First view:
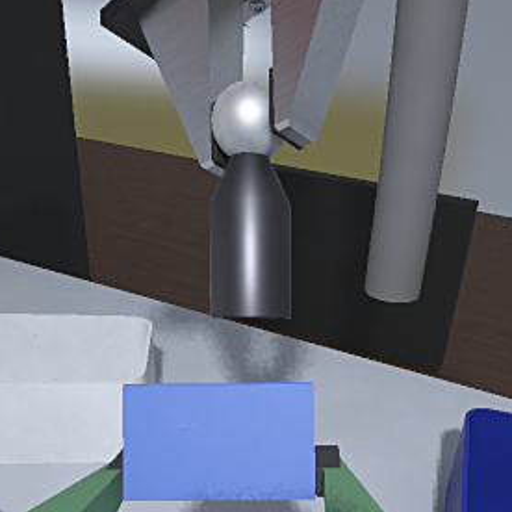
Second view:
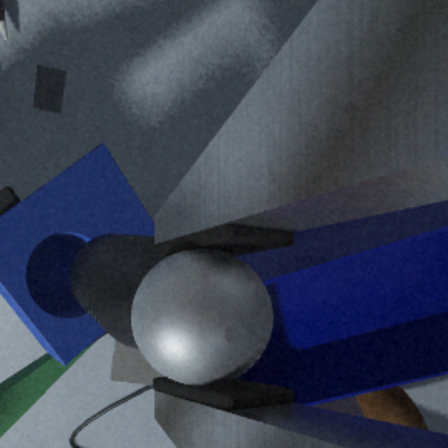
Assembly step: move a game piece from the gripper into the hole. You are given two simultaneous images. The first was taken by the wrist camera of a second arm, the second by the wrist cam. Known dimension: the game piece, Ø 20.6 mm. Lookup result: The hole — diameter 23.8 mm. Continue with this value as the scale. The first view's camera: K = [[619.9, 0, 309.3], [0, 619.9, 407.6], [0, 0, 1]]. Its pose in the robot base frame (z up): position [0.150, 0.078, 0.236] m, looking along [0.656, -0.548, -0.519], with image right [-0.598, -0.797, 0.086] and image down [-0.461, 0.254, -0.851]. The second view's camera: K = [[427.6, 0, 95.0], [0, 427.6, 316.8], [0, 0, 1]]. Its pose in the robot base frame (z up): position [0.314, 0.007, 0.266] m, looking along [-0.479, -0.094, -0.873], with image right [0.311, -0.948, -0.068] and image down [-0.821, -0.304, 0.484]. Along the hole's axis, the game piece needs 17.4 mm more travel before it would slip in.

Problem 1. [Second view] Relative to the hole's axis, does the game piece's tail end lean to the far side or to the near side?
Near side
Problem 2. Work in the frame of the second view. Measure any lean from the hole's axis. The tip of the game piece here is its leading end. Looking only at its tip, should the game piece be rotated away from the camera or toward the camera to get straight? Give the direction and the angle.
Toward the camera, 6°
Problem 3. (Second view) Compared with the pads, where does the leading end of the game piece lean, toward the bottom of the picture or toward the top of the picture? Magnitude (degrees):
Up, 12°
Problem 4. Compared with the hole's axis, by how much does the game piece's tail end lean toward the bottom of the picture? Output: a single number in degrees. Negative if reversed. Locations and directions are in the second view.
+6
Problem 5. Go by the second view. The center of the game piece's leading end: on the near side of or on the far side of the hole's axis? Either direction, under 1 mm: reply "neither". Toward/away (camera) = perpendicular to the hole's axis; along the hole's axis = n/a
Far side
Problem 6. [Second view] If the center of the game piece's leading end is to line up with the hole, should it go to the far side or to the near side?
Near side
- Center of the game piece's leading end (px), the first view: x=250, y=318
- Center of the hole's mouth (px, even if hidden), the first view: x=235, y=385
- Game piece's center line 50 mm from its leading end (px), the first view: x=249, y=112
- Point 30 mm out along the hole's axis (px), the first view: x=234, y=265
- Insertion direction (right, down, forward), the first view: [0.01, 1.00, 0.00]
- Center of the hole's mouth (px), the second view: x=68, y=275
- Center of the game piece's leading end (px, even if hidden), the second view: x=111, y=276
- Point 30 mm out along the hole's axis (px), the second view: x=106, y=277
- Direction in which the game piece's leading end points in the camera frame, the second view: [-0.22, -0.21, 0.95]
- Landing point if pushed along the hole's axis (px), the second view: x=89, y=275
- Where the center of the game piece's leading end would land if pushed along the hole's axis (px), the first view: x=251, y=386
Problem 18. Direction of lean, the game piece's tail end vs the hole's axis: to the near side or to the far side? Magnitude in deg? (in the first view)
Near side, 9°
